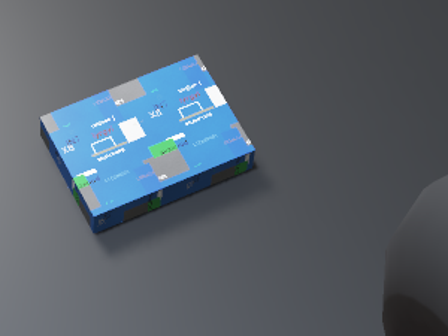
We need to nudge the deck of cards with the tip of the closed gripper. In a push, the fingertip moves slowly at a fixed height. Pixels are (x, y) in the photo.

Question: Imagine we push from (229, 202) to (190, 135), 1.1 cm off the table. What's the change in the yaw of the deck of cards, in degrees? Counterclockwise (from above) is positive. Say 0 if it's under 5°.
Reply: 20
